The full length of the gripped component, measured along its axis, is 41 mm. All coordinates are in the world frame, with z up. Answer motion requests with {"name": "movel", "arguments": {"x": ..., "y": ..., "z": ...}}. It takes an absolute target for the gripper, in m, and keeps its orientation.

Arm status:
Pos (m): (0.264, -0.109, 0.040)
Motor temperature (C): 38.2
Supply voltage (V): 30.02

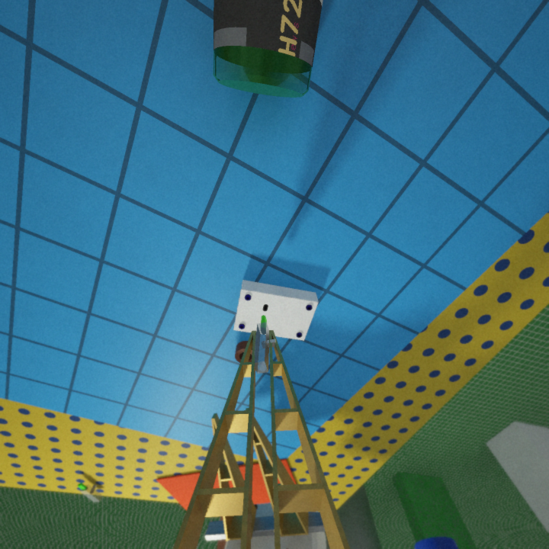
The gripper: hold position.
{"name": "movel", "arguments": {"x": 0.264, "y": -0.109, "z": 0.040}}
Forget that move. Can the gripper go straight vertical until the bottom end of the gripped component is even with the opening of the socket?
{"name": "movel", "arguments": {"x": 0.264, "y": -0.109, "z": 0.027}}
